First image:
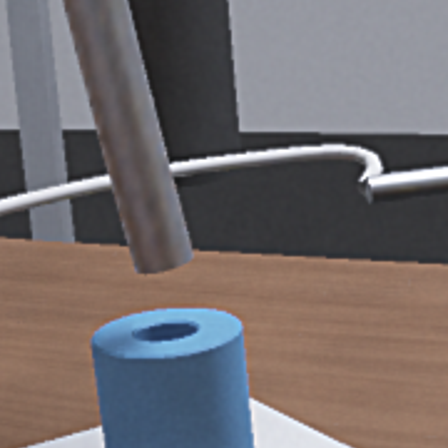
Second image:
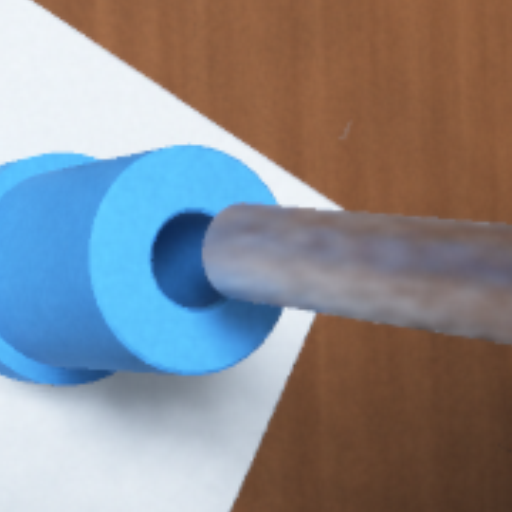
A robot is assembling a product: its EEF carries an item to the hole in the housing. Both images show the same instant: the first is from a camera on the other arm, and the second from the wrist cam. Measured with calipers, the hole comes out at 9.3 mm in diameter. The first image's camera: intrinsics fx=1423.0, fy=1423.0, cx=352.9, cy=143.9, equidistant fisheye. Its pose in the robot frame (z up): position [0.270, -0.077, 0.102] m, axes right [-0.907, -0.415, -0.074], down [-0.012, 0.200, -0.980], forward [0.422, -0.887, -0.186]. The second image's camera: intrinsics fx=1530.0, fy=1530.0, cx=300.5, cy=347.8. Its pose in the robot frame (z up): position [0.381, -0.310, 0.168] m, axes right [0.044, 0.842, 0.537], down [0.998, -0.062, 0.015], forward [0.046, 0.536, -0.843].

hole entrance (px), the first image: [165, 330]
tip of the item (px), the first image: [164, 262]
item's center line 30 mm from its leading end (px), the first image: [110, 60]
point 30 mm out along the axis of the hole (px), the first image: [143, 125]
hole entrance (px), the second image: [196, 260]
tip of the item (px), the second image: [242, 251]
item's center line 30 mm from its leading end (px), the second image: [482, 280]
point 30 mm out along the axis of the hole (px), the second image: [379, 247]
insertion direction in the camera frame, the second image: [-0.54, -0.02, 0.84]
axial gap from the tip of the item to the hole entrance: 10.0 mm
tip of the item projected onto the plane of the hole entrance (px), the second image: [189, 255]
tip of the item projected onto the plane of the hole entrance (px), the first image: [171, 329]
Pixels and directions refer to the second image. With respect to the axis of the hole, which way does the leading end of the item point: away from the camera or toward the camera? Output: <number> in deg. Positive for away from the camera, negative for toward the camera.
-6
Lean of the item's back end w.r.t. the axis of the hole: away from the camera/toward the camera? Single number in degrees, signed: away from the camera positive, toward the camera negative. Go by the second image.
6
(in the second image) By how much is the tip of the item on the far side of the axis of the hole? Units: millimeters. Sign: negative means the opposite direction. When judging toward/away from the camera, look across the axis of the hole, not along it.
-0.8
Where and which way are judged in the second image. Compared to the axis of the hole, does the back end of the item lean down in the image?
yes
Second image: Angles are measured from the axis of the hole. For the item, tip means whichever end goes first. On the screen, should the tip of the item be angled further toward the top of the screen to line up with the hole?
No
